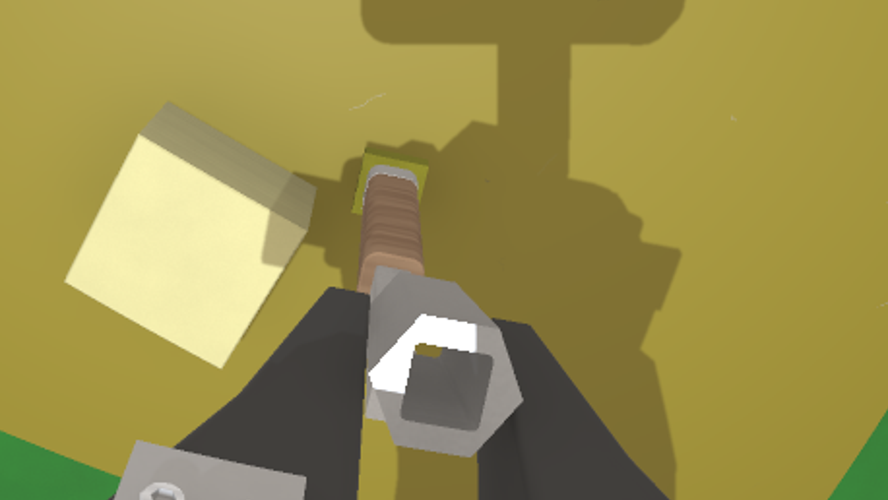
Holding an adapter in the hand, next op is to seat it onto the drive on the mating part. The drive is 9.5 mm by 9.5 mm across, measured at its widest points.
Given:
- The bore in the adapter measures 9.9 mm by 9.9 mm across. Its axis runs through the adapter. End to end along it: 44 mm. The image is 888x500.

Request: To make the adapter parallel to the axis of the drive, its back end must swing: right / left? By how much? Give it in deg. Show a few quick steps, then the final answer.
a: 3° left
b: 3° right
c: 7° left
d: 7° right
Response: Leading end at (417, 324)
30 mm back along its center line: (435, 363)
If it were straight, that would be at (423, 427)
The difference has a component of 13.2 px right
At about 7.32 px/mm, that's 13.2 / 7.32 = 1.8 mm
Its back end leans asin(1.8 / 30) = 3° that way, so its leading end points left
Final answer: a
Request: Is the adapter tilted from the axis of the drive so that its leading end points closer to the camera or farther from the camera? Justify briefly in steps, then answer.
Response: If it were straight, the adapter would be seen about 29° from end-on
It's seen about 11° from end-on
Its back end leans 29 - 11 = 18° closer to the camera, so its leading end points farther from the camera
Final answer: Farther
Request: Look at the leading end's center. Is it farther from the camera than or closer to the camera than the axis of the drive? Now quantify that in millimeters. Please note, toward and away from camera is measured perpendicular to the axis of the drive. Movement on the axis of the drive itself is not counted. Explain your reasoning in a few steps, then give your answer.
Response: Leading end at (417, 324), drive at (391, 403)
Gap along the axis ≈ 27.4 mm
Pushed straight on, it lands at (413, 257)
Its miss has a component of 145.6 px closer to the camera
Scale that way ≈ 4.29 px/mm
Offset = 145.6 / 4.29 = 33.9 mm
Final answer: 33.9 mm closer
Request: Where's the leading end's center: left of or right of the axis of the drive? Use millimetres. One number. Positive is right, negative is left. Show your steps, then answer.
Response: Leading end at (417, 324), drive at (391, 403)
Gap along the axis ≈ 27.4 mm
Pushed straight on, it lands at (413, 257)
Its miss has a component of 26.1 px right
Scale that way ≈ 4.96 px/mm
Offset = 26.1 / 4.96 = 5.3 mm
Final answer: 5.3
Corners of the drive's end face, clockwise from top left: (373, 381), (418, 389), (408, 425), (364, 417)
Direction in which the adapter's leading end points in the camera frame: [-0.10, 0.03, 0.99]
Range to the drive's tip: 19.6 cm
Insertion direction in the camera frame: [-0.04, -0.29, 0.96]
